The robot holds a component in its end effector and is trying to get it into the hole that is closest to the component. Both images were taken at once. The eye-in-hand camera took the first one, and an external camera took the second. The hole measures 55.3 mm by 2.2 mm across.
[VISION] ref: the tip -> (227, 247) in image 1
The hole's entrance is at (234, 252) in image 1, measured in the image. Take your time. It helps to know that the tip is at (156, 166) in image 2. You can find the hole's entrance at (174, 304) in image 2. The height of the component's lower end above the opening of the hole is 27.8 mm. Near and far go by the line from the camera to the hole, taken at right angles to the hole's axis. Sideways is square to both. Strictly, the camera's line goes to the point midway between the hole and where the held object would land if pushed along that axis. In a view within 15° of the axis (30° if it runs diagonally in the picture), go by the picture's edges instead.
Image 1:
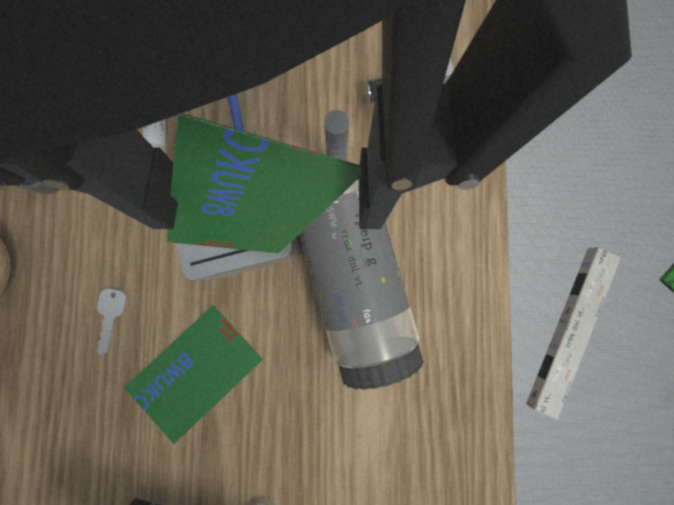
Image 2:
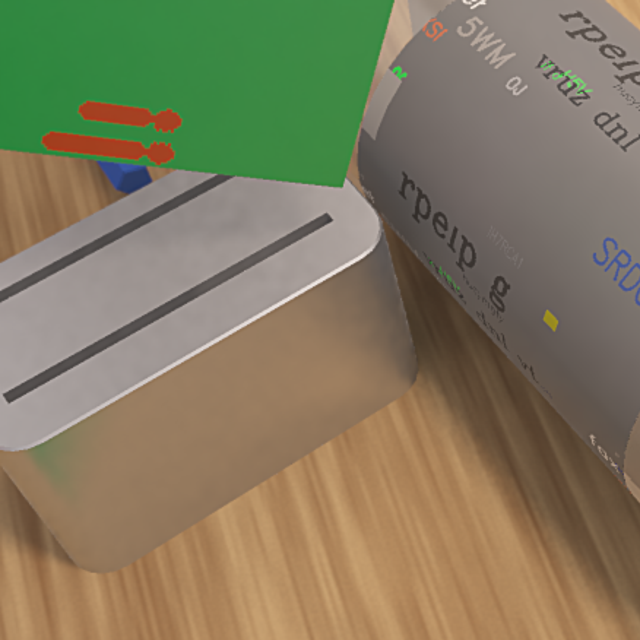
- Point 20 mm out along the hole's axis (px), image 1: (222, 250)
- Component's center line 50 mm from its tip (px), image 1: (253, 203)
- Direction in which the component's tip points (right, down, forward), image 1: [-0.49, 0.32, 0.81]
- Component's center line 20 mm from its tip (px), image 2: (184, 31)
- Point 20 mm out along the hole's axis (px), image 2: (134, 220)
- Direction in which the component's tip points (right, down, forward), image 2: [-0.33, 0.83, 0.44]
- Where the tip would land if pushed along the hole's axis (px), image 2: (208, 287)
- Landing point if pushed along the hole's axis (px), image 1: (244, 251)
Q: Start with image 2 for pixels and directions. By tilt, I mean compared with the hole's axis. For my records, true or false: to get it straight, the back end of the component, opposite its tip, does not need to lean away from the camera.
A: True
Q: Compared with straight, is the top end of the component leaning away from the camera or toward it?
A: Away
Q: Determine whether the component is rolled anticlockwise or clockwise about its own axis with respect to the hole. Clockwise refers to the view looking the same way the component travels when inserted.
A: Clockwise
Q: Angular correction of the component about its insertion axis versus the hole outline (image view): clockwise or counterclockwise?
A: counterclockwise
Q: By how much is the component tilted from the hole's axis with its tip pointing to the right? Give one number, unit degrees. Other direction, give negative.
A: -31
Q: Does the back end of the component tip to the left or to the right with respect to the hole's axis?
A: Right
